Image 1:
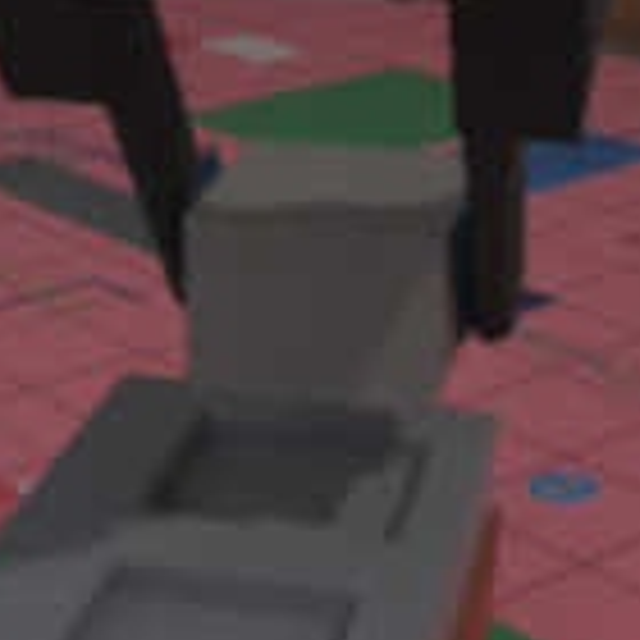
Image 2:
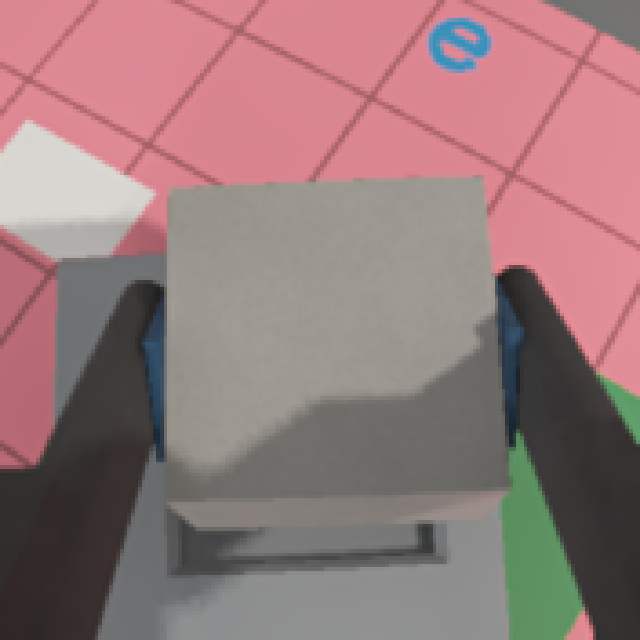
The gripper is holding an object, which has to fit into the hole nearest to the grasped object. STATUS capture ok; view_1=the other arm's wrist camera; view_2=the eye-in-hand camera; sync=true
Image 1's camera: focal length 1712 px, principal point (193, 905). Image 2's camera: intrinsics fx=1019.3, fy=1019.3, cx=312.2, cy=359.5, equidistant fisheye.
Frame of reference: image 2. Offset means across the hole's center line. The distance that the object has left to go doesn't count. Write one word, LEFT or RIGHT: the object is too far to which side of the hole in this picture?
RIGHT
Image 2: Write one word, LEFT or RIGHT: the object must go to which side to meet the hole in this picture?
LEFT
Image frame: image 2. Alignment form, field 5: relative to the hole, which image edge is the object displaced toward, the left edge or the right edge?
Right edge
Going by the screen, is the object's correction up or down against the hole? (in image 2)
The correction is down on the screen.
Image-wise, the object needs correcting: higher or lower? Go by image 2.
Lower
